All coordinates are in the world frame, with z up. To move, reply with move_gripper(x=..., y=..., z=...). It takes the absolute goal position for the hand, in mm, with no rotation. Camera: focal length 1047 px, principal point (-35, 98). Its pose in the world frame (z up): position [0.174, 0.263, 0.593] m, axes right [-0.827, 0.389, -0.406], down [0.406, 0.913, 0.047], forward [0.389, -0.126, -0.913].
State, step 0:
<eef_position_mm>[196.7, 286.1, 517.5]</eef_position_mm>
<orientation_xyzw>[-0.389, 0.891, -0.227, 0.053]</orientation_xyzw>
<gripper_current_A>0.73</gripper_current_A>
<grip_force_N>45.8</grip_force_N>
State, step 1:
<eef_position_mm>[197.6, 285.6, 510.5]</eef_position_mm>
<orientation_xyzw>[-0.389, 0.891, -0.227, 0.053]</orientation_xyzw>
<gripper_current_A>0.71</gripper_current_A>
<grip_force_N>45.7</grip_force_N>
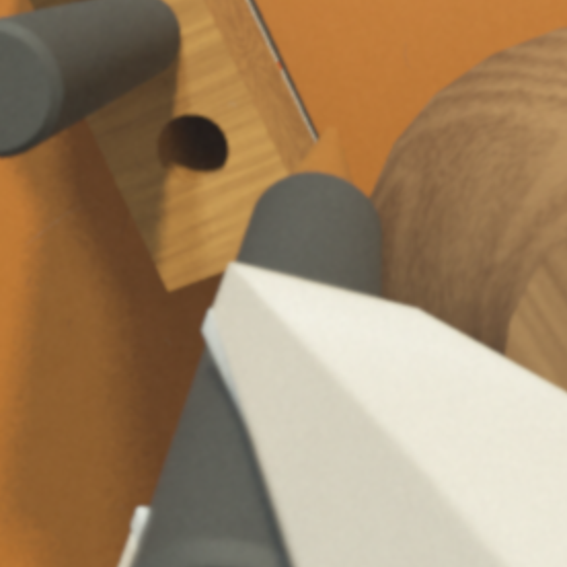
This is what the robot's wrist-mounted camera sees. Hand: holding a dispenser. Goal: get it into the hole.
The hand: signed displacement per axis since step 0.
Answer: [0.9, -0.5, -7.0]
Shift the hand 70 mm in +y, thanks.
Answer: move_gripper(x=197.6, y=355.6, z=510.5)
